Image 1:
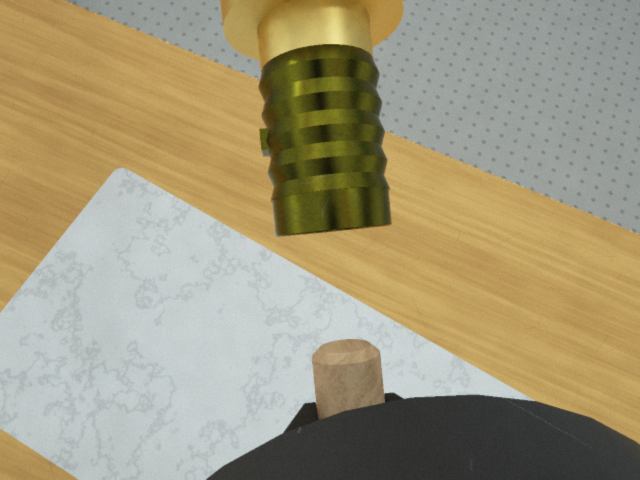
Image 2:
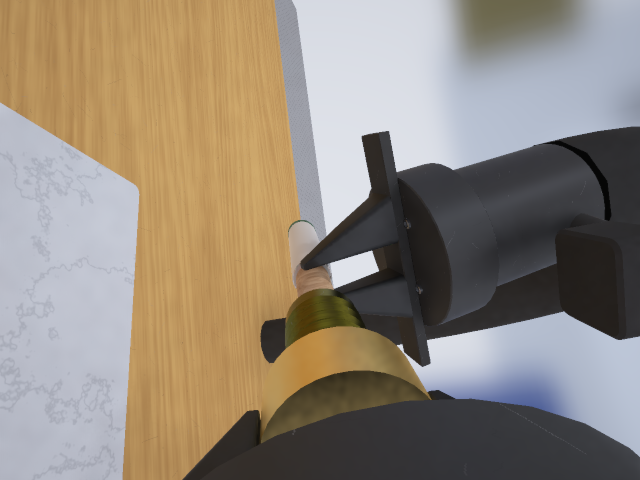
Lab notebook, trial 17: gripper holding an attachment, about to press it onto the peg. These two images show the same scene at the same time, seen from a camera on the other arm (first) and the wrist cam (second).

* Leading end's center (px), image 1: (333, 231)
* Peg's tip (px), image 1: (344, 345)
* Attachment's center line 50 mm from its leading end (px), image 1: (312, 19)
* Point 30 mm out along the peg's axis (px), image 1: (332, 221)
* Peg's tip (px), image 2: (316, 296)
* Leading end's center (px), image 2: (322, 322)
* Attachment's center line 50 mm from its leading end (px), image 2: (341, 402)
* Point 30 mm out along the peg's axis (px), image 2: (323, 325)
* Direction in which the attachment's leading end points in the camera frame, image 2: [-0.09, -0.26, 0.96]
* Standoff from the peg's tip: 27.7 mm
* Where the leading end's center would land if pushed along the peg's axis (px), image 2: (316, 296)
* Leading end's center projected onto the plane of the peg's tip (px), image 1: (344, 345)
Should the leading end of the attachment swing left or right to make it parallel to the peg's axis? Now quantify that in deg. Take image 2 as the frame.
0°
